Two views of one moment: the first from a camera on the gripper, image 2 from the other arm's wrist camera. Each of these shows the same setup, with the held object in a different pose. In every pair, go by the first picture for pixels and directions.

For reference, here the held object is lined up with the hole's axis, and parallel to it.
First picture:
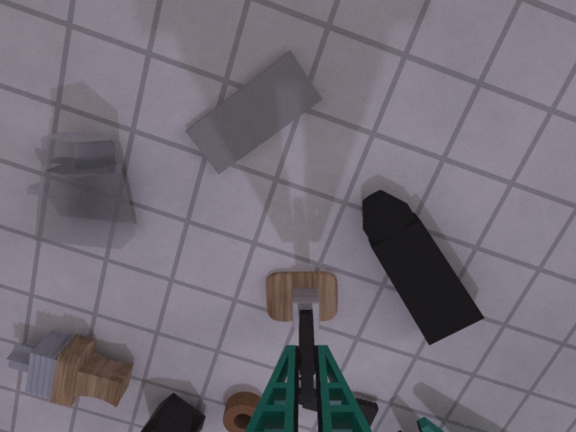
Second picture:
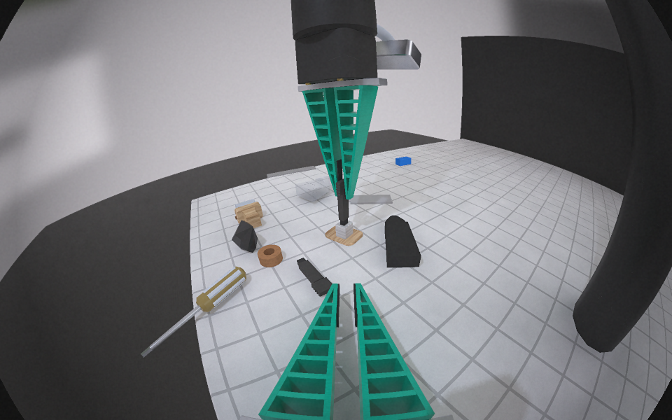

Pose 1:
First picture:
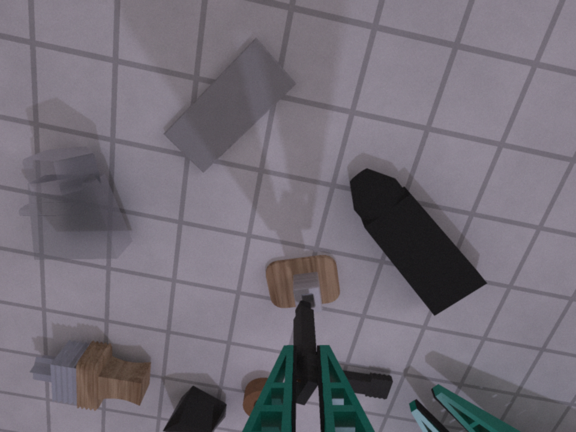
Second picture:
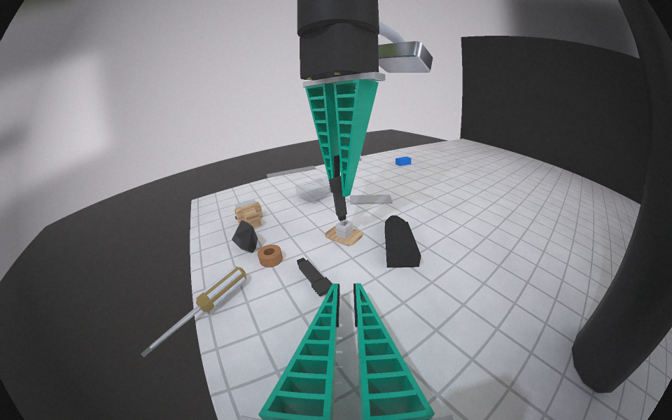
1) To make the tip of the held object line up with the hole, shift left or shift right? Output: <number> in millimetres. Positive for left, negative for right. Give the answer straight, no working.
-2.5

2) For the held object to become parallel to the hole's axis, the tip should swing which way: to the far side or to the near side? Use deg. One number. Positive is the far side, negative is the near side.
7

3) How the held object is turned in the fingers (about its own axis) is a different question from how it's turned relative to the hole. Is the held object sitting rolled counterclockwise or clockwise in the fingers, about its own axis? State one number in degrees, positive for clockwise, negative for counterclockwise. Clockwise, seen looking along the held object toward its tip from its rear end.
24
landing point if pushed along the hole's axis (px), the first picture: (302, 301)
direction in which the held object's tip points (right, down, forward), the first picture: [0.01, -0.49, 0.87]
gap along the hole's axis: 4.4 mm

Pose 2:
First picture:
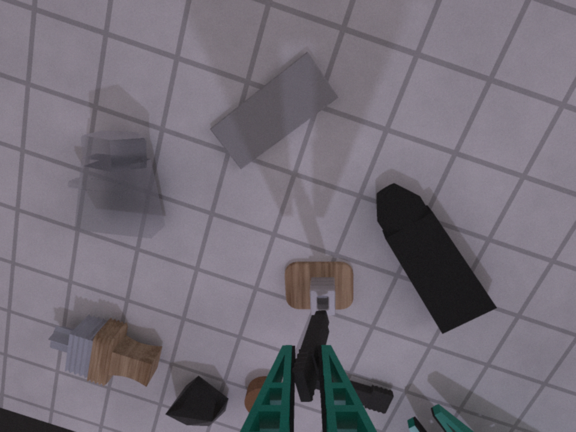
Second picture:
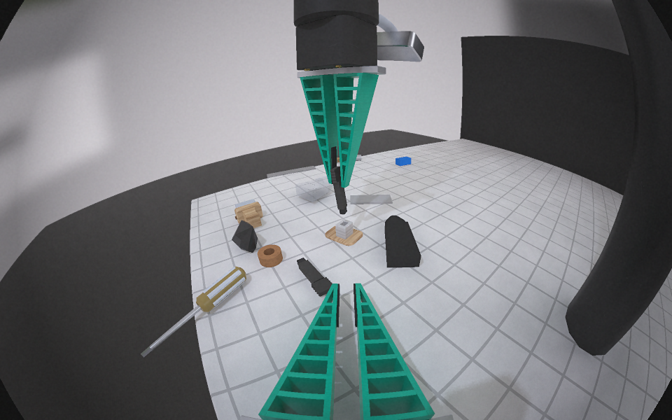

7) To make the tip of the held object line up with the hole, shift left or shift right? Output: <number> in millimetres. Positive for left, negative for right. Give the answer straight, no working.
-0.1

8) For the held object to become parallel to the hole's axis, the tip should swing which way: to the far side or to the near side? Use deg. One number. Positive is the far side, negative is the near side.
0

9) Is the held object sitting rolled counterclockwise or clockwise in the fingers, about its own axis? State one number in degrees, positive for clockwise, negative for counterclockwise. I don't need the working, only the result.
-13

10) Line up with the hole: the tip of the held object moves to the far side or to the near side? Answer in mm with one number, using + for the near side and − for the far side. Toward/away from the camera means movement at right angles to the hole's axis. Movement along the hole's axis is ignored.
0.0
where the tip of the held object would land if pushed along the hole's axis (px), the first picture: (322, 303)
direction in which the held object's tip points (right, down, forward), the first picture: [0.24, -0.32, 0.91]
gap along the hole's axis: 12.5 mm

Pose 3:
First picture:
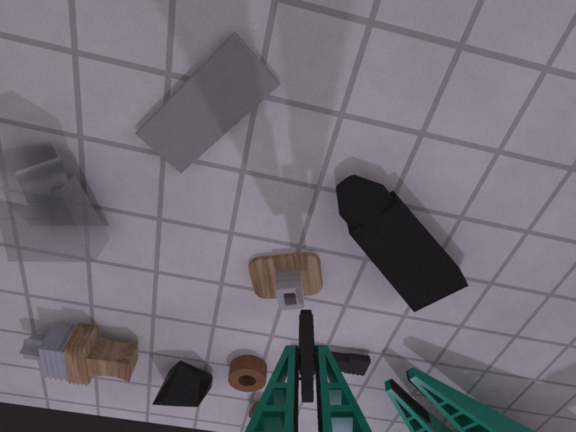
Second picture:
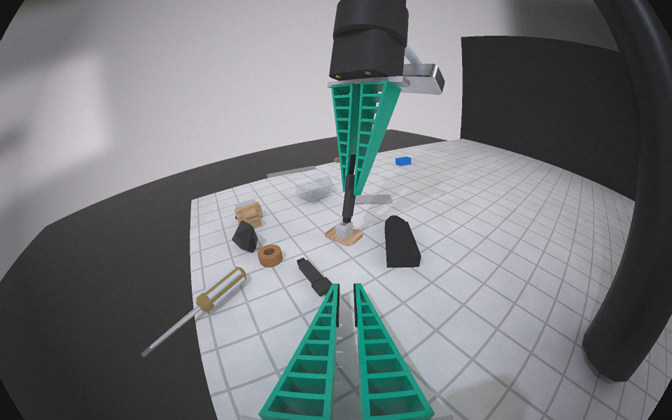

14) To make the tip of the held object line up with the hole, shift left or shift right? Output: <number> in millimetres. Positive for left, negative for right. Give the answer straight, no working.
7.9

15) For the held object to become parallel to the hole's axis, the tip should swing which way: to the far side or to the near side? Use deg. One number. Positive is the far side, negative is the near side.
-15

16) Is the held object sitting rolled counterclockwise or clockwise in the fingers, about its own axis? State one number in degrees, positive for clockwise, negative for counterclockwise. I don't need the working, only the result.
0

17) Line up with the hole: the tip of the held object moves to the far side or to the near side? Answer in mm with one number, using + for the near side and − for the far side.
4.5
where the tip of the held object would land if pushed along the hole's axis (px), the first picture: (305, 306)
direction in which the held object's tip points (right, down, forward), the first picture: [0.03, -0.33, 0.94]
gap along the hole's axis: 6.6 mm

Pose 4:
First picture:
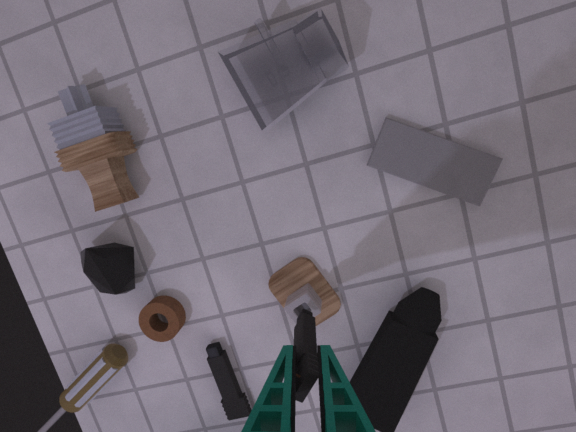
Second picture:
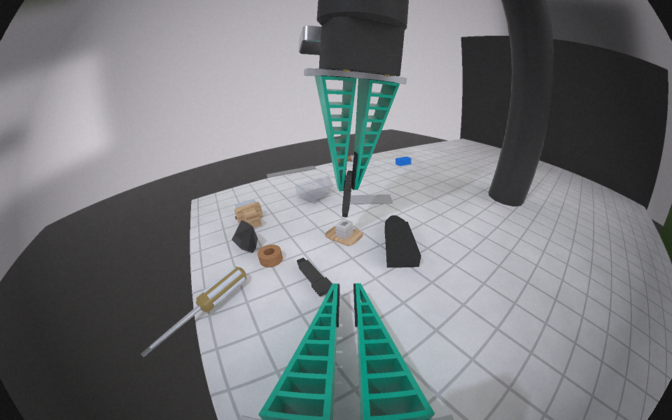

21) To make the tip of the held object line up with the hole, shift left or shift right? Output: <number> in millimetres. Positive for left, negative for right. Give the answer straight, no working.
1.6

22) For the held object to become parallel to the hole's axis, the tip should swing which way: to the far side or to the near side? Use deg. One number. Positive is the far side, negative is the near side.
6

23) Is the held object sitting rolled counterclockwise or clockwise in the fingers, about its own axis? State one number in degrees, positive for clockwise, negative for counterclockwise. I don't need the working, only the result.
27

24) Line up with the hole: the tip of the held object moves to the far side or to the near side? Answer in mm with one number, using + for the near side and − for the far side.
-1.6
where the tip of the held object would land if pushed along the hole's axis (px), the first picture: (305, 308)
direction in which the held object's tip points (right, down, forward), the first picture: [0.03, -0.33, 0.94]
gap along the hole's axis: 8.6 mm

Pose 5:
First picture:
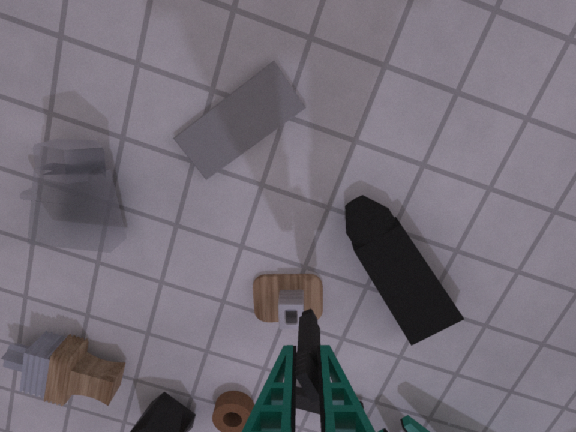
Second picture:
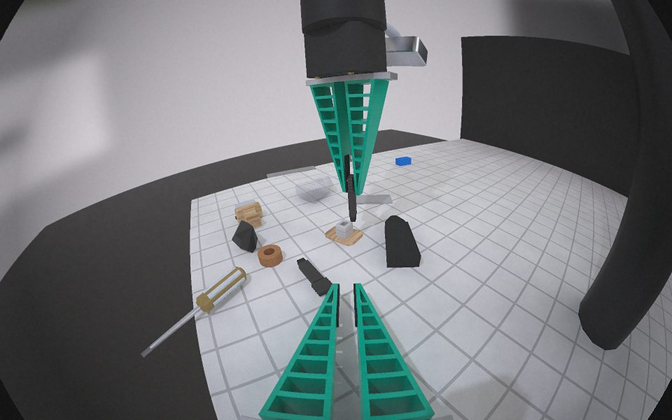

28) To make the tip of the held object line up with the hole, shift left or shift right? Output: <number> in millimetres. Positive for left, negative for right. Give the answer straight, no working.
9.2

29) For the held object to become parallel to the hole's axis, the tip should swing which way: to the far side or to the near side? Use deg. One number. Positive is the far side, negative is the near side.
0

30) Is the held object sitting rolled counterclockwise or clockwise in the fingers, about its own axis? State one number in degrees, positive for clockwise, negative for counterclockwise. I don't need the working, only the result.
-25

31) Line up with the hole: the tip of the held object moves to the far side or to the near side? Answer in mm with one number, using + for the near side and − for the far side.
-4.0
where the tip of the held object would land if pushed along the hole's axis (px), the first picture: (309, 310)
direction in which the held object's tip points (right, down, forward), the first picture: [0.06, -0.33, 0.94]
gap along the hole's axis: 5.0 mm
